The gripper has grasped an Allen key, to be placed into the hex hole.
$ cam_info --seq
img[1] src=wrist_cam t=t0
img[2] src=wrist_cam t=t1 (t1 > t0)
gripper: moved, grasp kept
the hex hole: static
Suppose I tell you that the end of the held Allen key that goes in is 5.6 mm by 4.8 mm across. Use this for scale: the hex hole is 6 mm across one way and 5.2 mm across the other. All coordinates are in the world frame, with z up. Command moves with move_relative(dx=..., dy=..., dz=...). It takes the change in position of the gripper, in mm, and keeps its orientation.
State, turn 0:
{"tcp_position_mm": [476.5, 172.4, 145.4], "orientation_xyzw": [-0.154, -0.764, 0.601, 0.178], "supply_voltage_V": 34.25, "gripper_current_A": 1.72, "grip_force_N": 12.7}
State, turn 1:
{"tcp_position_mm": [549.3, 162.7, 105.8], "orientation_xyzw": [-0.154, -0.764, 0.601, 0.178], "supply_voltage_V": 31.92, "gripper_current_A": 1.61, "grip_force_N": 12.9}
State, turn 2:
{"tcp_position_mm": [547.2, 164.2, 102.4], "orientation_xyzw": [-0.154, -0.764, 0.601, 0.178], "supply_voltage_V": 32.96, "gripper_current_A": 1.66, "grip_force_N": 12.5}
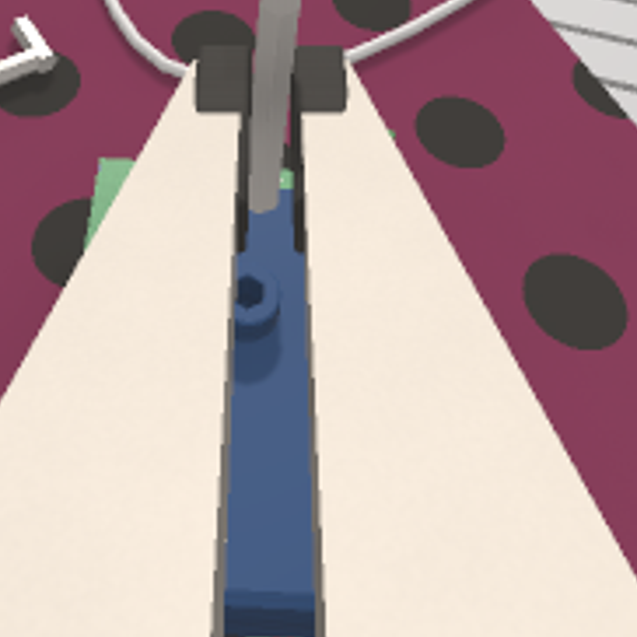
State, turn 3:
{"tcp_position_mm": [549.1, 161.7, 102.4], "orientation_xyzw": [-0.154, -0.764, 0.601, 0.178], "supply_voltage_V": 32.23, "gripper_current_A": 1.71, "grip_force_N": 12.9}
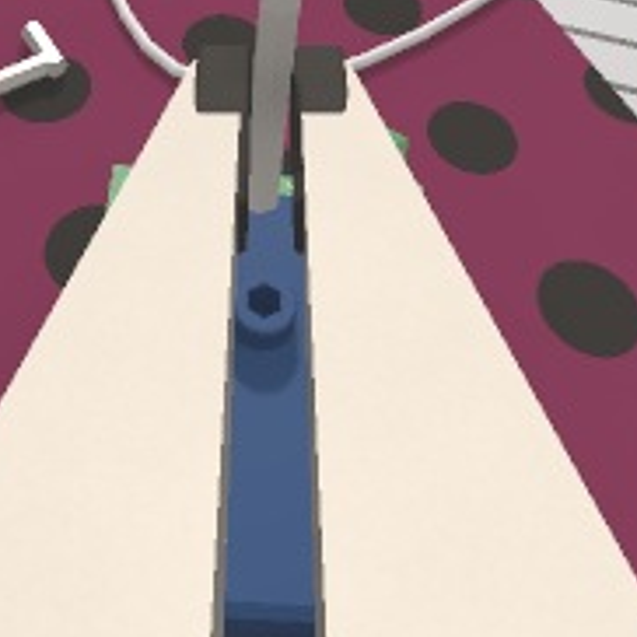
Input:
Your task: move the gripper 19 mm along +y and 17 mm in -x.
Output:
move_relative(dx=-17.0, dy=19.0, dz=0.0)
